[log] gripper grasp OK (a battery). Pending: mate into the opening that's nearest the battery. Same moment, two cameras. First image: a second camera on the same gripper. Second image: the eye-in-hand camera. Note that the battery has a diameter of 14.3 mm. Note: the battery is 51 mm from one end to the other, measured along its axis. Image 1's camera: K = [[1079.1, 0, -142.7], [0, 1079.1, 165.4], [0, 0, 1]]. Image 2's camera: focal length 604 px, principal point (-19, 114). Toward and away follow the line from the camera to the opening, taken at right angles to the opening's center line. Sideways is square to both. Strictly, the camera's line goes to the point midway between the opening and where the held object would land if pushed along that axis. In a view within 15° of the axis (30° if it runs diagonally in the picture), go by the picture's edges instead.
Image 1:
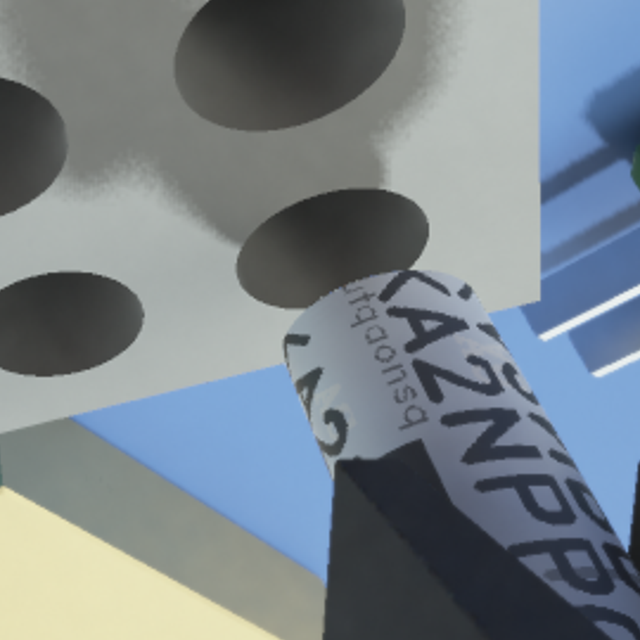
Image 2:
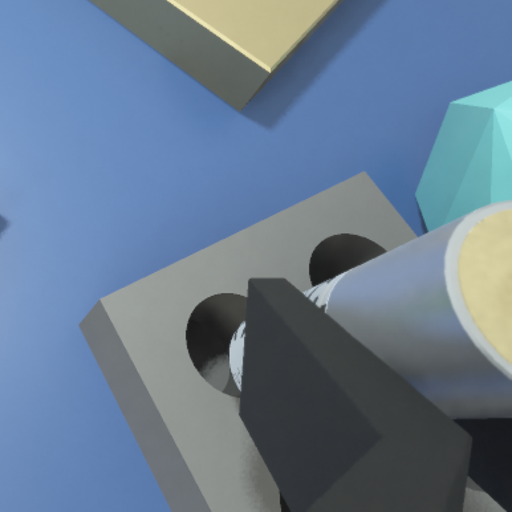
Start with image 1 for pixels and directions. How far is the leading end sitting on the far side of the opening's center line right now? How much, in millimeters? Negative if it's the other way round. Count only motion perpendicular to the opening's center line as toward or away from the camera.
-4
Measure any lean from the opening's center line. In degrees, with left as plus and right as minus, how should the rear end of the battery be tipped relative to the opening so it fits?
+2°
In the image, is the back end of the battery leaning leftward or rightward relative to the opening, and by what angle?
Rightward, 2°
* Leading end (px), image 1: (376, 326)
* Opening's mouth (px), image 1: (330, 252)
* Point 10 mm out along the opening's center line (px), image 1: (372, 348)
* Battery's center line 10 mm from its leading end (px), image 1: (433, 443)
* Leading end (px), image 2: (280, 365)
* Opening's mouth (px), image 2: (236, 343)
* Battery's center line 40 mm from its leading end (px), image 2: (466, 321)
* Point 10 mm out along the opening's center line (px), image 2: (260, 335)
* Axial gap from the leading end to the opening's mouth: 11 mm
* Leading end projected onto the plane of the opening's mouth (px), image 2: (250, 372)
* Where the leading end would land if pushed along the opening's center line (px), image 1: (328, 219)
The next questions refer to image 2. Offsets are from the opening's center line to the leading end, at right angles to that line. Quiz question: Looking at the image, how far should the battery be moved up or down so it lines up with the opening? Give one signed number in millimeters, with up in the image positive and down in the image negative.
+4 mm
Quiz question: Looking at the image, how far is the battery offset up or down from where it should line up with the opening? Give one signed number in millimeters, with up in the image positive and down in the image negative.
-4 mm
